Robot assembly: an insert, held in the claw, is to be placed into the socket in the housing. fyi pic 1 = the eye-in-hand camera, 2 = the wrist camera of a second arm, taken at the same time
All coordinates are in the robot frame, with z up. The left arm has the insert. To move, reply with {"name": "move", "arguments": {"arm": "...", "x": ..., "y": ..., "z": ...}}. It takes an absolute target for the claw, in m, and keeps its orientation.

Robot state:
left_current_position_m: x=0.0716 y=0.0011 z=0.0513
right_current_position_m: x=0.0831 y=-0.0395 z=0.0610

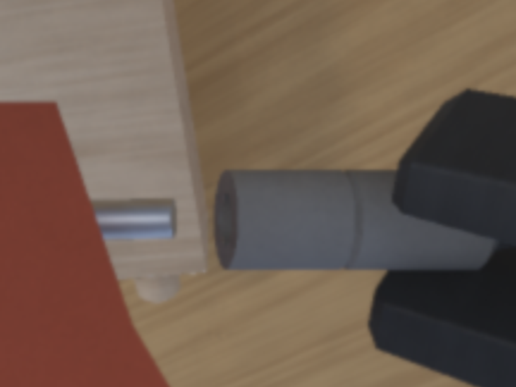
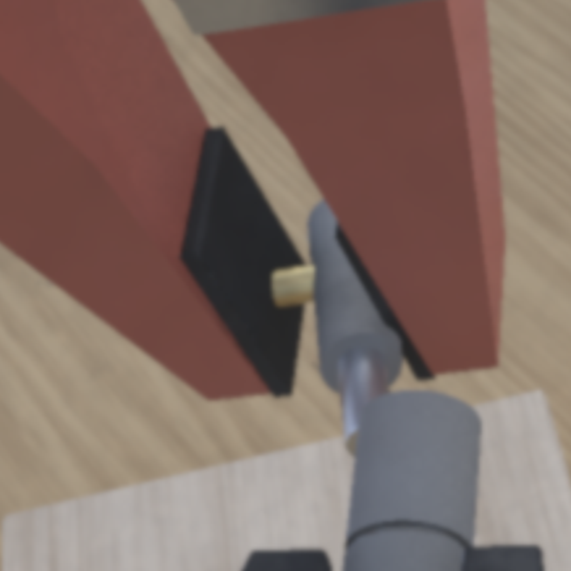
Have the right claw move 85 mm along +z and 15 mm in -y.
{"name": "move", "arguments": {"arm": "right", "x": 0.0831, "y": -0.0545, "z": 0.1460}}
